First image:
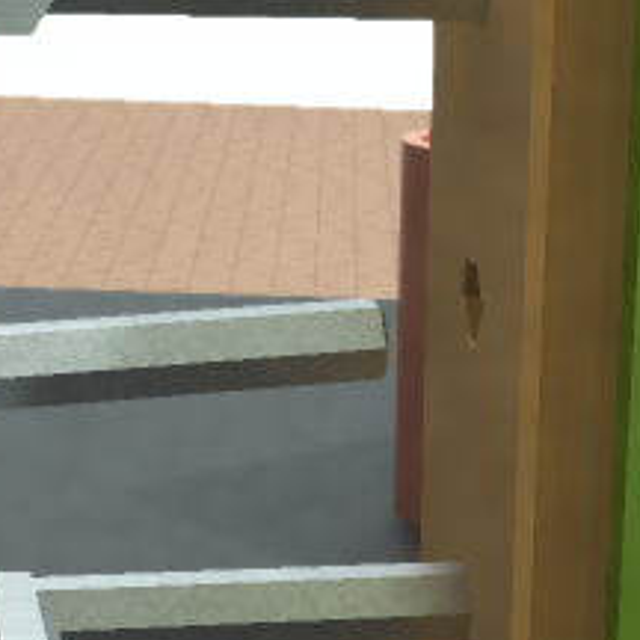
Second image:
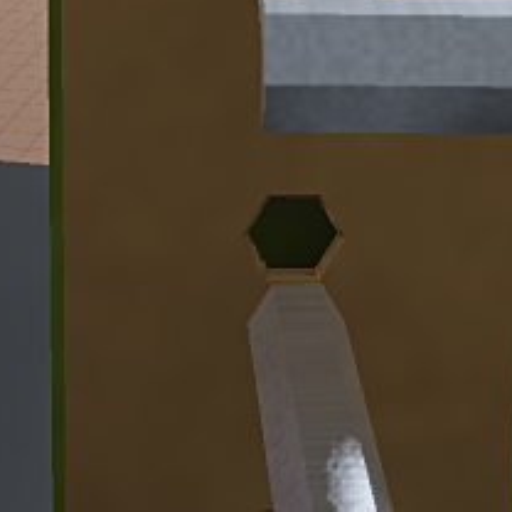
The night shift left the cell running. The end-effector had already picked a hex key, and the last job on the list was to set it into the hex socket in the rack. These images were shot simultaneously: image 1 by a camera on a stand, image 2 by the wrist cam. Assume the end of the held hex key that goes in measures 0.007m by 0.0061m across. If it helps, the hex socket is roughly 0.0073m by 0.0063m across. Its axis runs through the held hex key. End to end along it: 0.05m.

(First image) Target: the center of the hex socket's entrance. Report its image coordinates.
[470, 303]
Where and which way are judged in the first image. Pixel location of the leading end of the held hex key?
[380, 338]
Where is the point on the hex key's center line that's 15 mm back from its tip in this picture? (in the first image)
[202, 351]
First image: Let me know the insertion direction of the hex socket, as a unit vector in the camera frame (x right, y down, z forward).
[0.96, -0.05, 0.26]
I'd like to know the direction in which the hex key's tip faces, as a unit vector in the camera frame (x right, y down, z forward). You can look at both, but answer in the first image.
[0.95, -0.11, 0.30]
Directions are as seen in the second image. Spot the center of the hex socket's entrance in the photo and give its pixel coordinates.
[293, 238]
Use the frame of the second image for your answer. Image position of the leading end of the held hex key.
[295, 319]
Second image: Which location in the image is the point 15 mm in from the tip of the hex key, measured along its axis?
[319, 439]
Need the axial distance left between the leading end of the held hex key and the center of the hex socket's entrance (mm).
7.6
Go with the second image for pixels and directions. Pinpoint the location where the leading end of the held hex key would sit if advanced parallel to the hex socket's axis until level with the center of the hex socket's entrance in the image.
[291, 273]
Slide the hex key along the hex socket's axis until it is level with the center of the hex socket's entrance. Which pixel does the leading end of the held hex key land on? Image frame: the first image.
[469, 336]
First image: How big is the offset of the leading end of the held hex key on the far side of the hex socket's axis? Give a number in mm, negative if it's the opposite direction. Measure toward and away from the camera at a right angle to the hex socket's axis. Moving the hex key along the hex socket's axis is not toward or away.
0.7
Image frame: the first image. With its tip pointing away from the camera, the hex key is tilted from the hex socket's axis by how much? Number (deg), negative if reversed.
3
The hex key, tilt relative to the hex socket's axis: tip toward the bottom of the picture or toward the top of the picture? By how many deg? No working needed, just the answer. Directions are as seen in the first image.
3° up
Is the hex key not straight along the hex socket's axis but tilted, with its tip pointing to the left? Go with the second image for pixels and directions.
Yes
